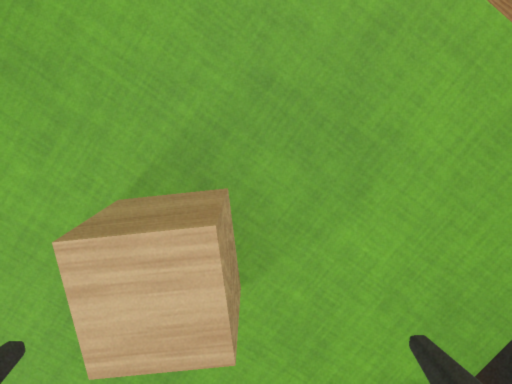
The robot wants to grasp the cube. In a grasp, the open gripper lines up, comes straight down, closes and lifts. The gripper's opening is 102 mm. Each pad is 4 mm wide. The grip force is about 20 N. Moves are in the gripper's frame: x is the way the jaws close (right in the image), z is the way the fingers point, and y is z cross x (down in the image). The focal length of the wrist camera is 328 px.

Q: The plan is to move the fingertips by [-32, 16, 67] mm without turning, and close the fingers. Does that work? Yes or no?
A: Yes

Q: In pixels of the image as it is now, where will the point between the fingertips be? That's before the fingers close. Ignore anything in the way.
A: [165, 278]
